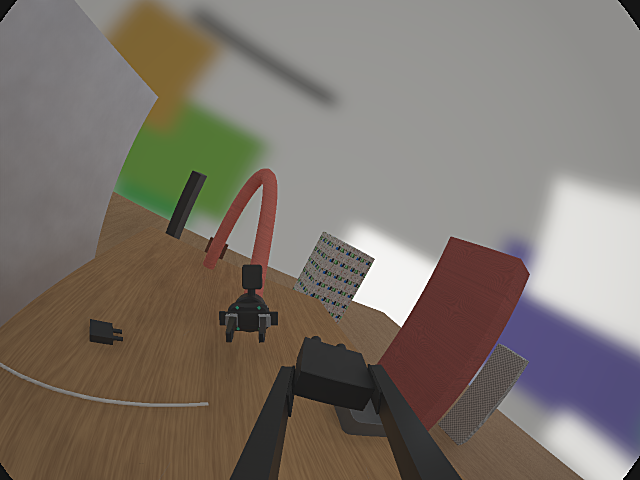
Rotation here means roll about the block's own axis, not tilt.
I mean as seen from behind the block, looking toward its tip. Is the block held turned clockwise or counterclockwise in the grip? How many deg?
19° clockwise
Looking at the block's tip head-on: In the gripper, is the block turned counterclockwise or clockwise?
Counterclockwise
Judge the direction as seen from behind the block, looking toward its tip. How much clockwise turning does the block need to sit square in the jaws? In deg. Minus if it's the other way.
-19
